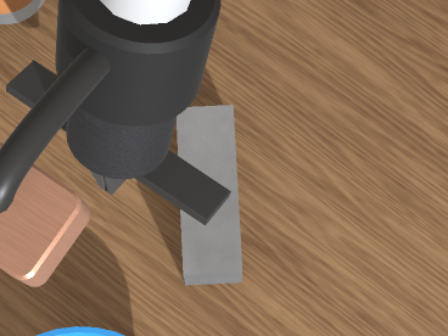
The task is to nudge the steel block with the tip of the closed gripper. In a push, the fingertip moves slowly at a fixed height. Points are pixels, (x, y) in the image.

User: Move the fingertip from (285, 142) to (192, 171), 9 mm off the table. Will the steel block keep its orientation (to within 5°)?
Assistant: No
